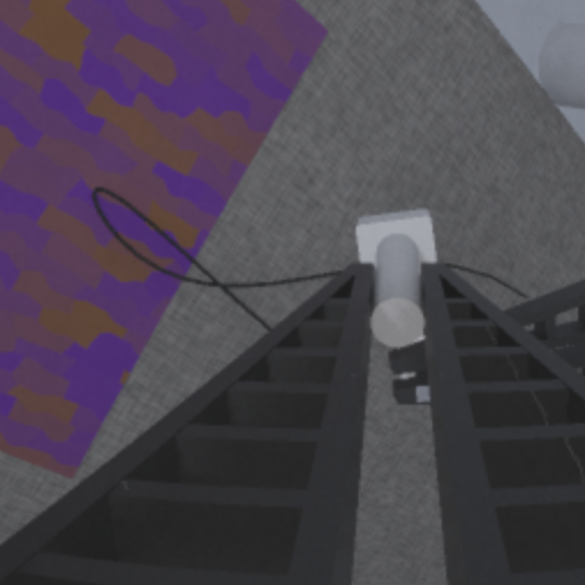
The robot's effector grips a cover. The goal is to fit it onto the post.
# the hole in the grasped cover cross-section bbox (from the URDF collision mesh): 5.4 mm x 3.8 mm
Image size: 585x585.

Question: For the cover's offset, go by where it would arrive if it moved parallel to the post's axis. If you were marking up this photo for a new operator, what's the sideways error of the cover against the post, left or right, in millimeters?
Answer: Left, 4.3 mm
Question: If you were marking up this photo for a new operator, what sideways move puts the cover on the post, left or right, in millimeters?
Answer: Right, 4.3 mm
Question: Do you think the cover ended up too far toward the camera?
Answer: Yes
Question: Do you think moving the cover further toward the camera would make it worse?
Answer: Yes
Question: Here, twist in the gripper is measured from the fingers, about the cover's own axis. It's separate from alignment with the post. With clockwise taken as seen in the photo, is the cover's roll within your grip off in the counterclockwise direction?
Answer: Yes
